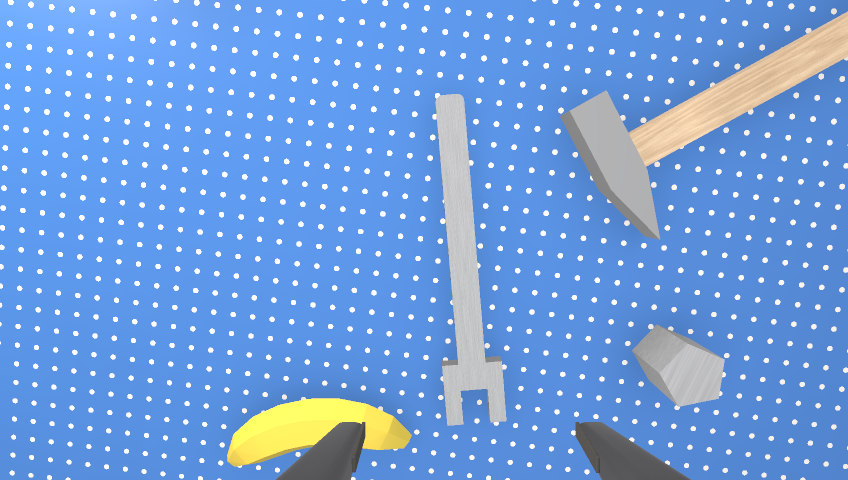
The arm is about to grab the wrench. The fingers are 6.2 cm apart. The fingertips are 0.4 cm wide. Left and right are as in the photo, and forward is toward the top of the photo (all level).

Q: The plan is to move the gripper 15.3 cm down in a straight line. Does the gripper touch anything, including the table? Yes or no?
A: No
